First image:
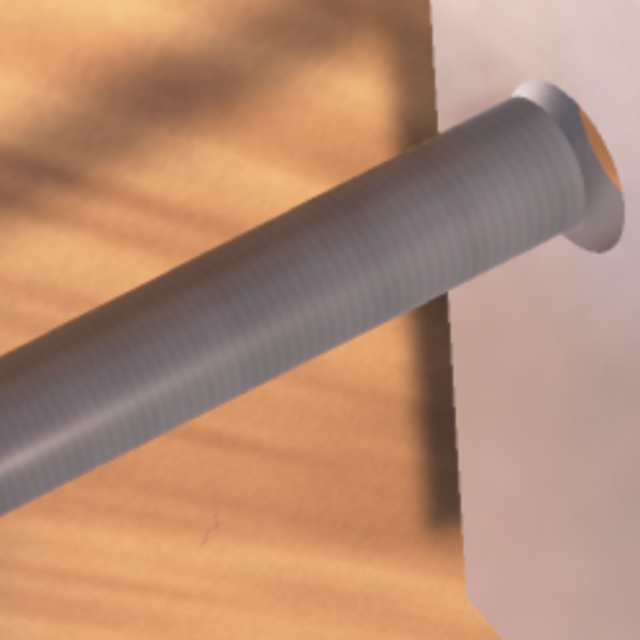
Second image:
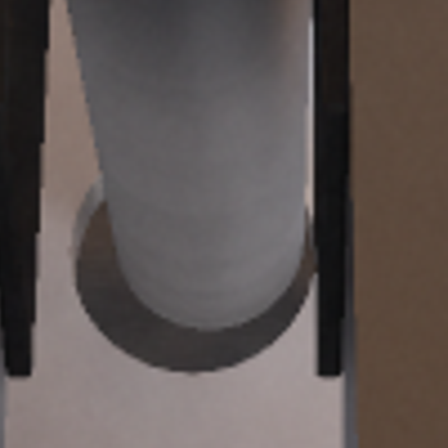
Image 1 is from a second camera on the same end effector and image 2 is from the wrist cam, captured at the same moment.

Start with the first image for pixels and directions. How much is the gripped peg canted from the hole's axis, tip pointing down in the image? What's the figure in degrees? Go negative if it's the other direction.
0
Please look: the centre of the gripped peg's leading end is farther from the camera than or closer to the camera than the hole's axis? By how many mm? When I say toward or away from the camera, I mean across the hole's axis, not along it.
0.3 mm closer
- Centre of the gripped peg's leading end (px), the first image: (540, 163)
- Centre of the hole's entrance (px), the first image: (564, 167)
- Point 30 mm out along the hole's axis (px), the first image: (101, 400)
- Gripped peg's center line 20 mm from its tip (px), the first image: (231, 319)
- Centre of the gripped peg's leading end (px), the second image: (209, 235)
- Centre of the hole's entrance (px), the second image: (193, 251)
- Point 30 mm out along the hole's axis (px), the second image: (175, 69)
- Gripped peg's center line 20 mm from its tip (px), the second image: (199, 119)
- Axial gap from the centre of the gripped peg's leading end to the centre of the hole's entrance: 1.3 mm
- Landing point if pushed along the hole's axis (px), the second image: (210, 241)
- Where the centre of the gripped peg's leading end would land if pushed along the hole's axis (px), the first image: (560, 153)
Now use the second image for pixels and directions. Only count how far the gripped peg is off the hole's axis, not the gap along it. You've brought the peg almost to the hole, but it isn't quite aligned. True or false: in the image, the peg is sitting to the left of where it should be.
False
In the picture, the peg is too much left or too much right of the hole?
Too much right
